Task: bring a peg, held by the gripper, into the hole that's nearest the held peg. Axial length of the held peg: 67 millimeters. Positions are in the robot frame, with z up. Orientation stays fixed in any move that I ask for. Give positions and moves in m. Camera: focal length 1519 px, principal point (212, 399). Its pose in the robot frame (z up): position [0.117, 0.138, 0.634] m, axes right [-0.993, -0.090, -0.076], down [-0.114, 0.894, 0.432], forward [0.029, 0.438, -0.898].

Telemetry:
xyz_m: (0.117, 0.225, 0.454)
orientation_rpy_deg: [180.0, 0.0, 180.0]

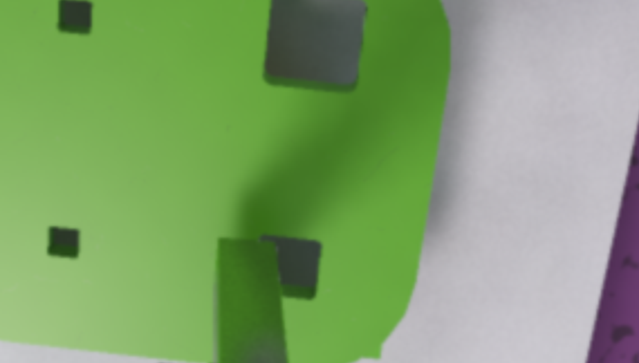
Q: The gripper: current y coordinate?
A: 0.225
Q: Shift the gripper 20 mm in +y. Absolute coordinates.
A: (0.117, 0.245, 0.454)
